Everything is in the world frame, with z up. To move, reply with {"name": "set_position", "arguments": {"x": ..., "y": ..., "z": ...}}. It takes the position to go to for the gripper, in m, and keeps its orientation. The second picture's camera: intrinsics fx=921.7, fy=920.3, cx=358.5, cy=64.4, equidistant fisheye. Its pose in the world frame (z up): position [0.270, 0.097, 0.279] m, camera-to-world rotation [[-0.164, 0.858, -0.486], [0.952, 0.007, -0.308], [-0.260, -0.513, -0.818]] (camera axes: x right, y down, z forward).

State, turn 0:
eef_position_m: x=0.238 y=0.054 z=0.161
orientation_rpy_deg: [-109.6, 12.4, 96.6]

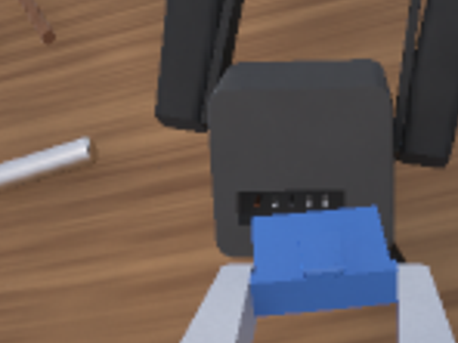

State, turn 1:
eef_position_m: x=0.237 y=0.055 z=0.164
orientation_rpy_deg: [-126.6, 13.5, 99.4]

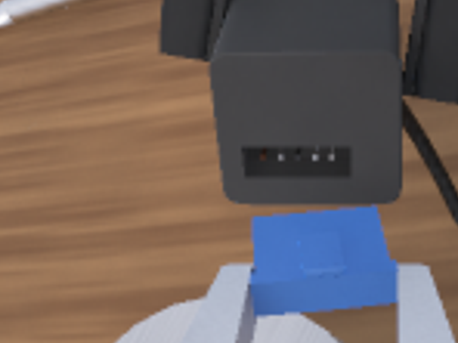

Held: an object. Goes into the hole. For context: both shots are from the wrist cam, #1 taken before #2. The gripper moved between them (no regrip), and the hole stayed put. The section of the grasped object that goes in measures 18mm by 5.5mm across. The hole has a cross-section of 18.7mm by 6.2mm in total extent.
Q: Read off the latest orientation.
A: [-126.6, 13.5, 99.4]
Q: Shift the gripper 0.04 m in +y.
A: {"name": "set_position", "arguments": {"x": 0.237, "y": 0.095, "z": 0.164}}
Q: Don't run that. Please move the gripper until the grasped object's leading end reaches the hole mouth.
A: {"name": "set_position", "arguments": {"x": 0.220, "y": 0.043, "z": 0.148}}
